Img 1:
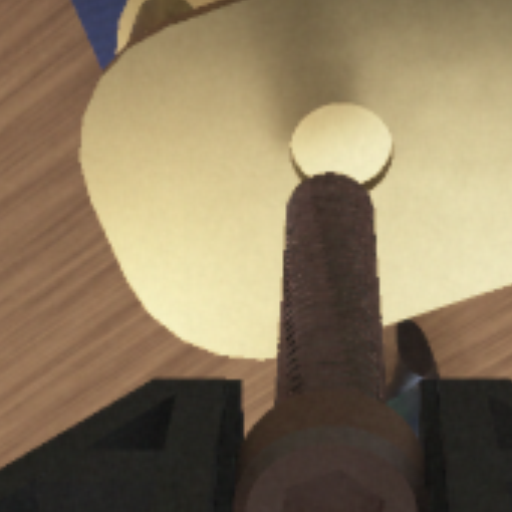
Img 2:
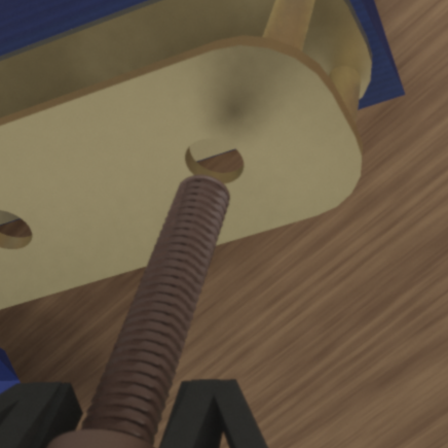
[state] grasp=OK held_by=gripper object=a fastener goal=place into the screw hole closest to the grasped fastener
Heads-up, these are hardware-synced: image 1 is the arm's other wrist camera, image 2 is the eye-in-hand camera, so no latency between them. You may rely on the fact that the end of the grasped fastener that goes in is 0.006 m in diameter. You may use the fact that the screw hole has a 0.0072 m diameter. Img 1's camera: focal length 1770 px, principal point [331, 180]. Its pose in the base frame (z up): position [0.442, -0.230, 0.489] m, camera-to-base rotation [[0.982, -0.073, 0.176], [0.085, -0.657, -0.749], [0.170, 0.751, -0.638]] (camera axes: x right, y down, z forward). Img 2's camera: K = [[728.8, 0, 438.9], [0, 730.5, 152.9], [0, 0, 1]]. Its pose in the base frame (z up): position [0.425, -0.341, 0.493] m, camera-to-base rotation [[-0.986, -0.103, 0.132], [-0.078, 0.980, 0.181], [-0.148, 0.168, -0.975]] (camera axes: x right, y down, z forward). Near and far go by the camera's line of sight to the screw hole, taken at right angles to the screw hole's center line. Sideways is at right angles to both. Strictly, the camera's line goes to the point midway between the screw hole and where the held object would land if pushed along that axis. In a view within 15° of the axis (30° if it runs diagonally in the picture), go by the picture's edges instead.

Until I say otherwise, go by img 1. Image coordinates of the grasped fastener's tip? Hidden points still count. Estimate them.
[330, 211]
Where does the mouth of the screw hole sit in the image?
[341, 151]
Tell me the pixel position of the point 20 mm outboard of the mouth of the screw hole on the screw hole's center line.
[344, 273]
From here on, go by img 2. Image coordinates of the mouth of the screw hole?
[214, 162]
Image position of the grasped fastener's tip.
[204, 193]
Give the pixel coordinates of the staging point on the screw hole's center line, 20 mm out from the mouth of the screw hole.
[170, 282]
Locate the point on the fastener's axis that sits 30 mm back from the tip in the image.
[119, 430]
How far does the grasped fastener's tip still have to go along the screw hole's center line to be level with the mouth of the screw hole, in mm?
8 mm
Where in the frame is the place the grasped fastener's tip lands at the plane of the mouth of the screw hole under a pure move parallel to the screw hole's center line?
[219, 153]
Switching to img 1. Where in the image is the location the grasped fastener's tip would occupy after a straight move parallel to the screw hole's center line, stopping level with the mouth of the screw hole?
[329, 169]
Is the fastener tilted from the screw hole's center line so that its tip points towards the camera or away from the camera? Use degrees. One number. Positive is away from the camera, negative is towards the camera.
0
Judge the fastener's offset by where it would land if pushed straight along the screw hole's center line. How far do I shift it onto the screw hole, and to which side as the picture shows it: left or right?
1 mm to the right
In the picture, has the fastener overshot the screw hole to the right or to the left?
It has overshot to the left.
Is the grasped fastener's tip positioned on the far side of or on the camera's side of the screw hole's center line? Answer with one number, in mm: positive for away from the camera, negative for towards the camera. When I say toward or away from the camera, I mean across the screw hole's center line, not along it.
+1
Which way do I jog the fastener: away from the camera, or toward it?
toward
